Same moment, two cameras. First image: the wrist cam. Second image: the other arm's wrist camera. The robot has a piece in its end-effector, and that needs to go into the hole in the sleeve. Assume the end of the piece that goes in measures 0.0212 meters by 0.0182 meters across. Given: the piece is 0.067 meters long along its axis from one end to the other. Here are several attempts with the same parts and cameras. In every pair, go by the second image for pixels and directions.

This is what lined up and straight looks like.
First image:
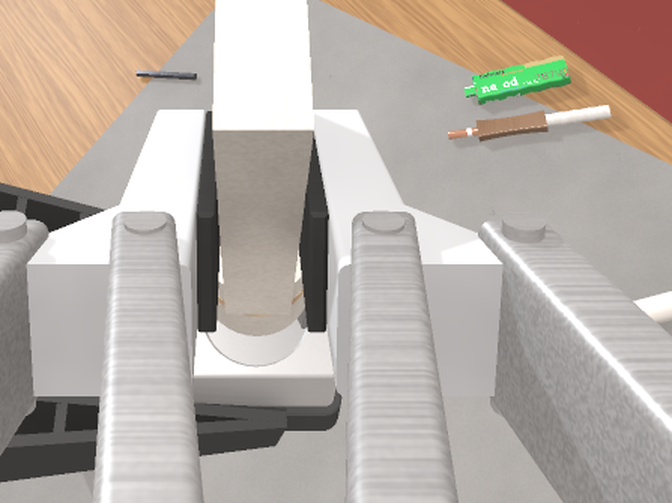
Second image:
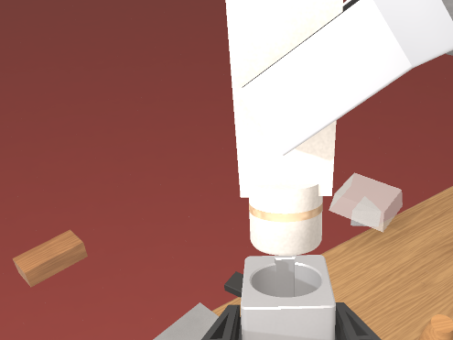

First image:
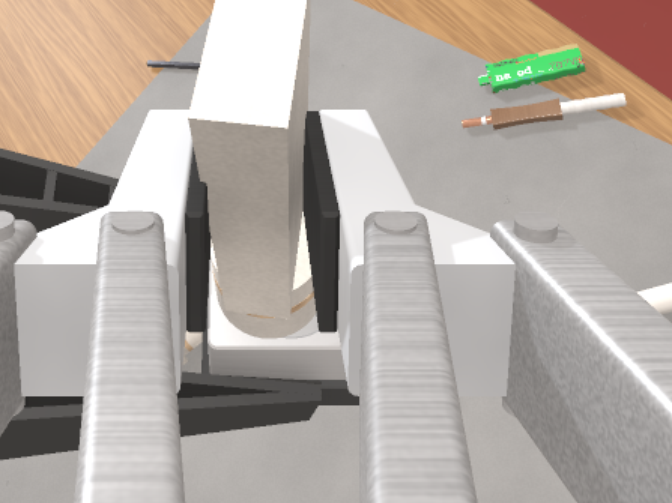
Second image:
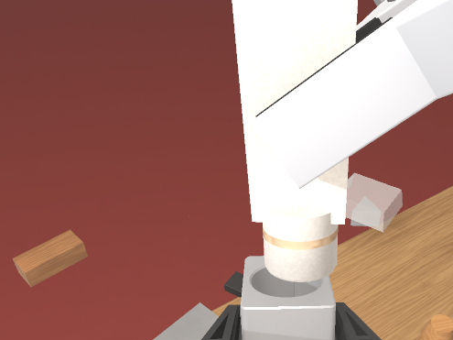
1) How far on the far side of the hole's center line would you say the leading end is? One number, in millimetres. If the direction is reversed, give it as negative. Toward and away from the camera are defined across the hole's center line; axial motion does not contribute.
-3.6
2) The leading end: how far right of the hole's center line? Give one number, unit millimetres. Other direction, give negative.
+3.7
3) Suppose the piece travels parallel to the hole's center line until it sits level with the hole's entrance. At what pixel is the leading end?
[300, 285]
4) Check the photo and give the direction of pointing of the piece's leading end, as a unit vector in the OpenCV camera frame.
[0.03, 0.91, 0.41]

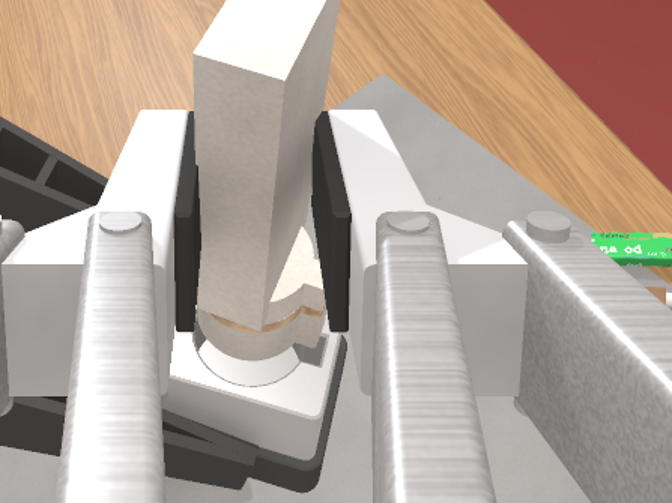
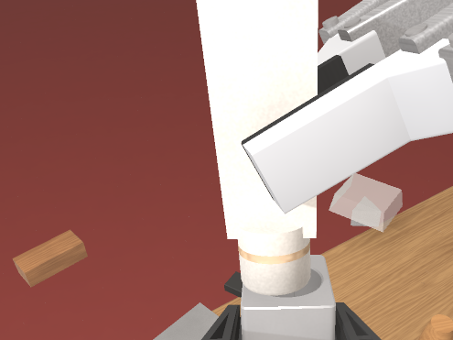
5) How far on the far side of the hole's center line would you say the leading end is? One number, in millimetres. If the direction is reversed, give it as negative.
-0.8
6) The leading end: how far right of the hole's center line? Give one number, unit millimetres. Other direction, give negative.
-2.7
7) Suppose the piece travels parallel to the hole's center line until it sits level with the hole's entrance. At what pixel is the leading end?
[276, 280]
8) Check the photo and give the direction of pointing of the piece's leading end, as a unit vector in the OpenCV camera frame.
[0.05, 0.92, 0.38]

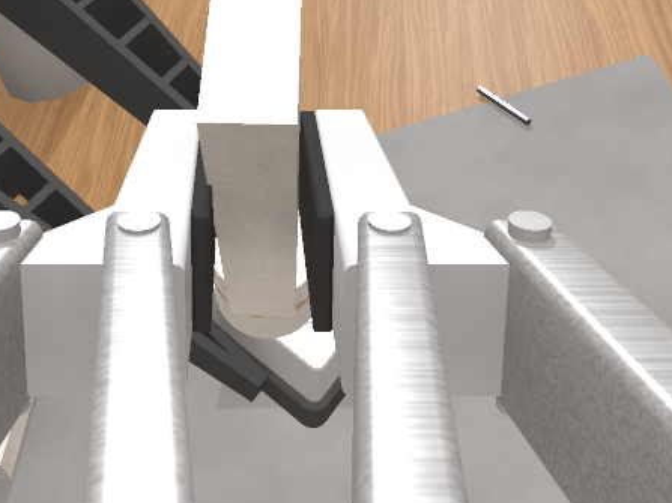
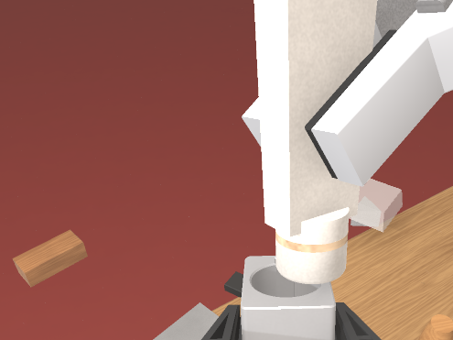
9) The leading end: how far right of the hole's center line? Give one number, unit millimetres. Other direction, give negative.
+6.4
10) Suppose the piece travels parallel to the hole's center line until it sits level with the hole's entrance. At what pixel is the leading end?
[310, 278]
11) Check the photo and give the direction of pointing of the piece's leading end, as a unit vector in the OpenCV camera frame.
[0.00, 0.92, 0.40]
